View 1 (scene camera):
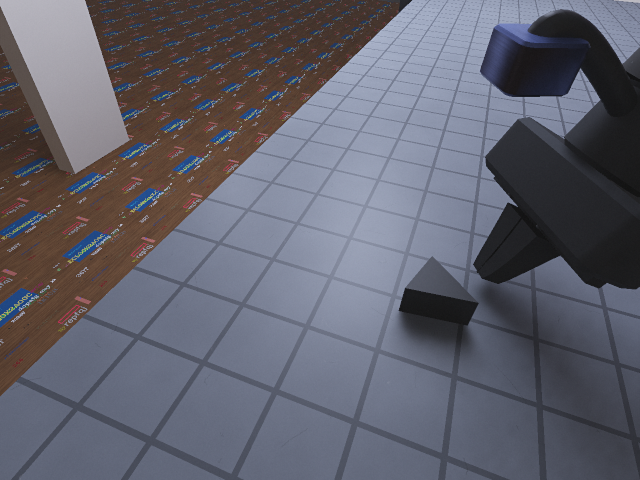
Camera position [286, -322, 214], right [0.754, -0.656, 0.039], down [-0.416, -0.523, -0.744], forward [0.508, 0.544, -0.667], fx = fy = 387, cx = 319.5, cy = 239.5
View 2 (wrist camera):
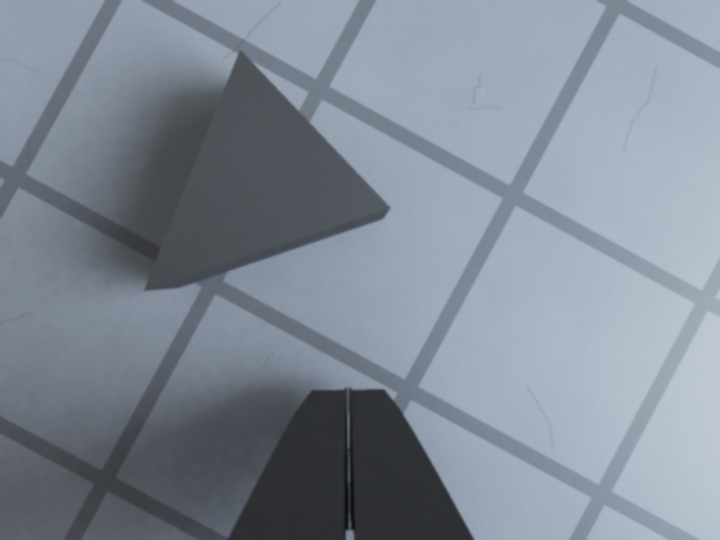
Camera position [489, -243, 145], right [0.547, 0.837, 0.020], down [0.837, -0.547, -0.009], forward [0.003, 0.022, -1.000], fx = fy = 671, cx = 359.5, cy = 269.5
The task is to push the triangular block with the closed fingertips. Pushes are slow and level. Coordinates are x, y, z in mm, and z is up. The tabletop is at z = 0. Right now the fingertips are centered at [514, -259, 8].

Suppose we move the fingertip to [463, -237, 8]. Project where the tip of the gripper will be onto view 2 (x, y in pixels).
[304, 156]

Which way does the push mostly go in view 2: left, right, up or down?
up

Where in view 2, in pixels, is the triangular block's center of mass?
[266, 190]

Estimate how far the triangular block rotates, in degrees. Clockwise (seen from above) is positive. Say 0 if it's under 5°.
-32
